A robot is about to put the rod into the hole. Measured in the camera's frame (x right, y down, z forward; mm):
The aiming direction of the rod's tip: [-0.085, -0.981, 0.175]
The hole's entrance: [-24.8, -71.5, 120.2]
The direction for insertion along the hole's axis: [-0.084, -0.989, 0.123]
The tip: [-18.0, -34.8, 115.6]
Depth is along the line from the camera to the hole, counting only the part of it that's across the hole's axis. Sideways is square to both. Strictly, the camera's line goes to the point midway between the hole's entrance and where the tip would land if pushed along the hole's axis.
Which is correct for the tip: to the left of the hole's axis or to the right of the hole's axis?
Right
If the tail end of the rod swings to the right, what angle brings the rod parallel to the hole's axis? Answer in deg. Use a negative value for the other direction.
0
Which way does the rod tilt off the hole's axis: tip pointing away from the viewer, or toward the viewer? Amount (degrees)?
Away, 3 degrees
